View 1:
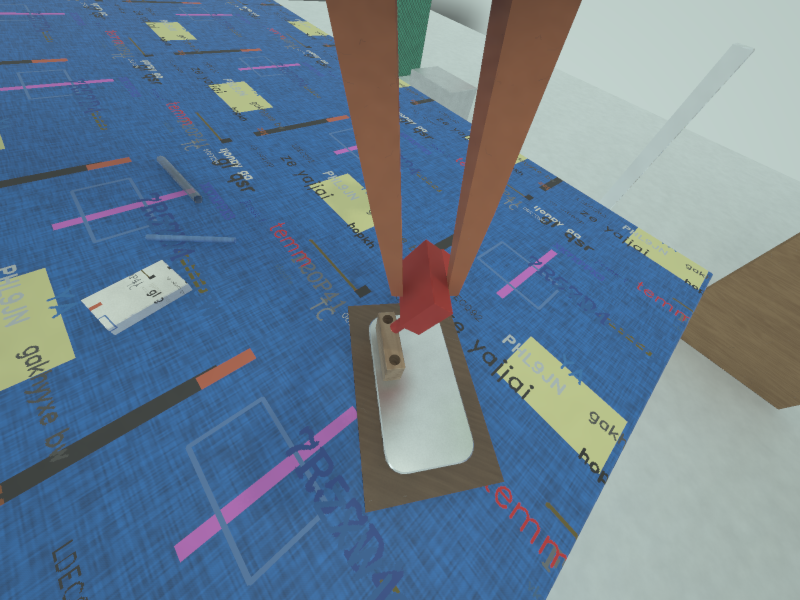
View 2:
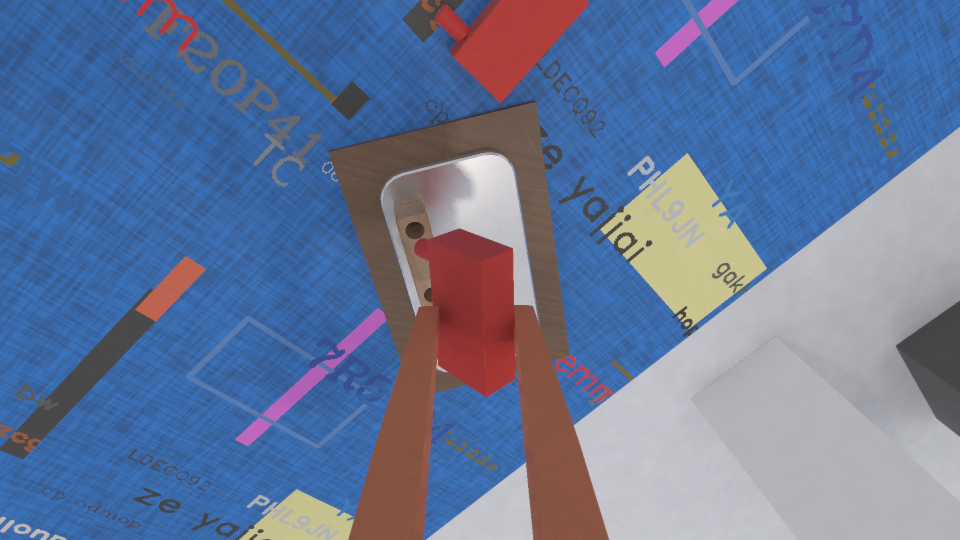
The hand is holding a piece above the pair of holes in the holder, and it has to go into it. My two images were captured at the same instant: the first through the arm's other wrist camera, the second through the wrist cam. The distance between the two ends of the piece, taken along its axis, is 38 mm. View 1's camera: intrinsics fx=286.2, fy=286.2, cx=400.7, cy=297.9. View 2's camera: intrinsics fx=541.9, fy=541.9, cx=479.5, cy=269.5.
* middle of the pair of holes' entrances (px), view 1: [391, 338]
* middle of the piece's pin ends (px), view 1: [393, 307]
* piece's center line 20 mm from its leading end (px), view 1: [415, 290]
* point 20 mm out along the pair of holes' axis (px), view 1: [395, 324]
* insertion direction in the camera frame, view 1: [-0.16, 0.57, 0.80]
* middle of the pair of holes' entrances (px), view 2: [424, 263]
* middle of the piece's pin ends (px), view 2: [424, 286]
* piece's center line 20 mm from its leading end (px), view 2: [461, 305]
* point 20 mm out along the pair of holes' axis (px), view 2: [429, 288]
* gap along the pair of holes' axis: 28.7 mm
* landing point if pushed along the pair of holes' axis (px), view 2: [417, 250]
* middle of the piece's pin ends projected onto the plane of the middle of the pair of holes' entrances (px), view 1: [388, 330]
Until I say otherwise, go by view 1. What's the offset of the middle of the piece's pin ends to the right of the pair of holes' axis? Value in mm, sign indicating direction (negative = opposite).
-3.6
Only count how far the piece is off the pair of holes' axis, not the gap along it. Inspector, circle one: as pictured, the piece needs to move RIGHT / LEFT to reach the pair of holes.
Right
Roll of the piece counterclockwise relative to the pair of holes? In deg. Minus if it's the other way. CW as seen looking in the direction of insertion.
-10
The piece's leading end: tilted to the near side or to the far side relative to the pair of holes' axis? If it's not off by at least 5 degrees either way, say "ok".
near side
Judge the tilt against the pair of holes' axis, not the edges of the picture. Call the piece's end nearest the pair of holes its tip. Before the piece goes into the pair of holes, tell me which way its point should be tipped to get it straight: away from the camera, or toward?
Away
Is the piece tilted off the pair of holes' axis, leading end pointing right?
no
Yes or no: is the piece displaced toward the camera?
No
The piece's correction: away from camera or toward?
Toward the camera.
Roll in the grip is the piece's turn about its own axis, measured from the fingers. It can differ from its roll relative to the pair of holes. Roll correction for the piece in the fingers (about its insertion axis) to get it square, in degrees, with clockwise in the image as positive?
3°
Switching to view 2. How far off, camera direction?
6.6 mm too close to the camera.
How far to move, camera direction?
6.6 mm away from the camera.
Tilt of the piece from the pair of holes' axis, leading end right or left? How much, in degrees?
32 degrees left
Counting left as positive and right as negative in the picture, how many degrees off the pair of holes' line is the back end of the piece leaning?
-32°
